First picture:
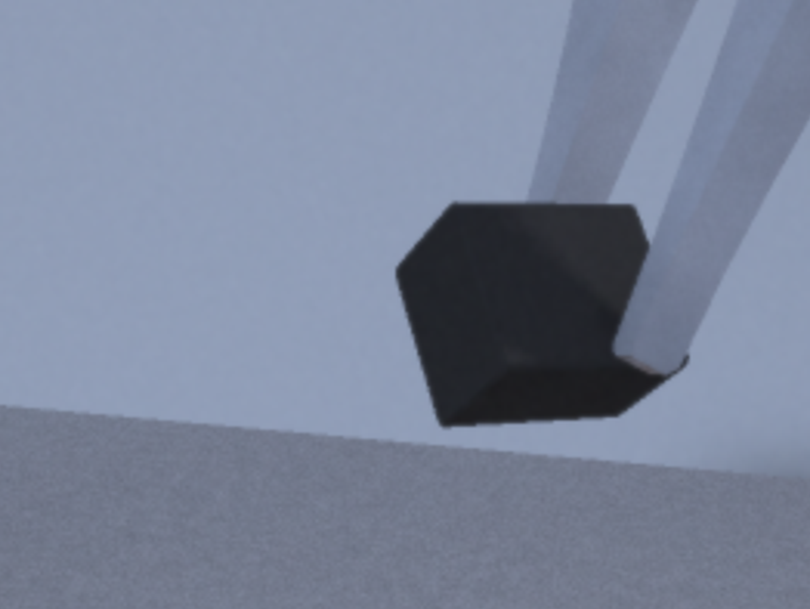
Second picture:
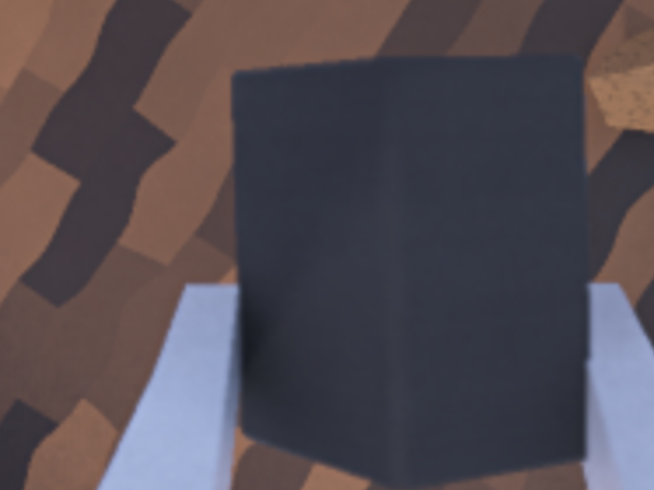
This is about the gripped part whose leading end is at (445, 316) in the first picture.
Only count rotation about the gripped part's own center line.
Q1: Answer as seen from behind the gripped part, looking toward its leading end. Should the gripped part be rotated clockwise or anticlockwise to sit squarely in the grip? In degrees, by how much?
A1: Anticlockwise, 30°
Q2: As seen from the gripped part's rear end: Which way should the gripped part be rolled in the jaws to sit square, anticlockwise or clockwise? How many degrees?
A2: Anticlockwise, 30°
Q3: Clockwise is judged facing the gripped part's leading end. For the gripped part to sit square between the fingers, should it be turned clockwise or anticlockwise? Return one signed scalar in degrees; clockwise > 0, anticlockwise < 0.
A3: +30
